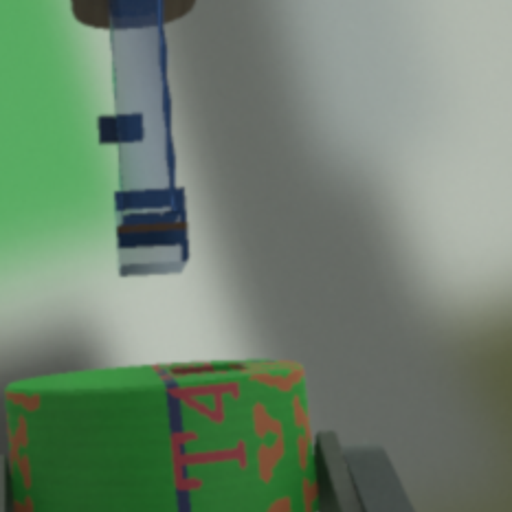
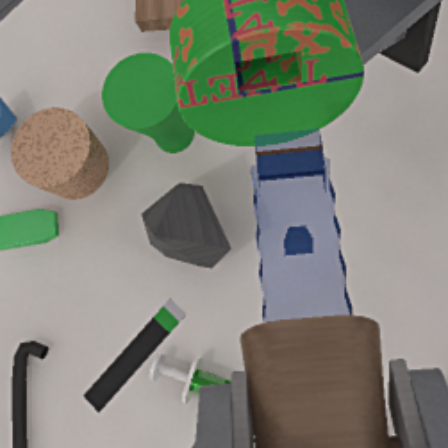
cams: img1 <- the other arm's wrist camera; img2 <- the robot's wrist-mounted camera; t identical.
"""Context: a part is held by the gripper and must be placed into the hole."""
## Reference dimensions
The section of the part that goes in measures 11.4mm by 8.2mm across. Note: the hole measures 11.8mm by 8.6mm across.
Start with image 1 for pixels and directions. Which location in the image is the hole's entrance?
(207, 368)
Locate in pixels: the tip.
(152, 269)
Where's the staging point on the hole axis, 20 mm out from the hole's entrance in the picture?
(190, 205)
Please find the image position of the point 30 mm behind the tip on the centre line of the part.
(136, 37)
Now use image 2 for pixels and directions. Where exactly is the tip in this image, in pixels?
(287, 144)
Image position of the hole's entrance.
(269, 72)
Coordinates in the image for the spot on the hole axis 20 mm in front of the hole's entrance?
(289, 165)
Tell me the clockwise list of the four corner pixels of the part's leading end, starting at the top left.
(255, 135), (318, 128), (317, 153), (258, 159)
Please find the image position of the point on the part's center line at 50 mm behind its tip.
(320, 434)
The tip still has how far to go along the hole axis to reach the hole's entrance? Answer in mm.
13 mm
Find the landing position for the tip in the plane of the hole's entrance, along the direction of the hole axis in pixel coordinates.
(275, 89)
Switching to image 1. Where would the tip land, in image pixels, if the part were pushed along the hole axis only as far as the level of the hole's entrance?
(162, 372)
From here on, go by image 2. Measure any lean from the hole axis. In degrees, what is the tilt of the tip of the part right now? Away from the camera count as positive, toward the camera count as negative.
+2°
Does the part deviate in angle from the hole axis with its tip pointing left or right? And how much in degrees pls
Right, 5 deg
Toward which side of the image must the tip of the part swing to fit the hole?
Left
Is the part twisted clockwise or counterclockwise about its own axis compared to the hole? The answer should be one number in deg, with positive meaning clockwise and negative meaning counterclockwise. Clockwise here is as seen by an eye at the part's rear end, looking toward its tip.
0
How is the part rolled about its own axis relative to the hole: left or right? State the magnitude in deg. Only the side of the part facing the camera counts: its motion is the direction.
0 deg
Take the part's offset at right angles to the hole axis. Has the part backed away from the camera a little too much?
Yes
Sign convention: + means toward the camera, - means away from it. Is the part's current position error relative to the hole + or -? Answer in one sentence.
The error is -.
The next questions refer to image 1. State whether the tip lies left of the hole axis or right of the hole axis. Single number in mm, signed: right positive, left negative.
-5
